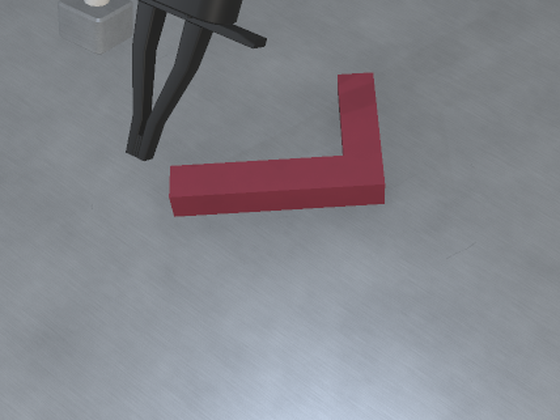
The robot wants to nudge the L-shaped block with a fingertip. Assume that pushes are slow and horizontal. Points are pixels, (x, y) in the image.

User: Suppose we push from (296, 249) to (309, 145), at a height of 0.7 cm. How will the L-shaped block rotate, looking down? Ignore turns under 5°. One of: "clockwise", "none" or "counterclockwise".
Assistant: none
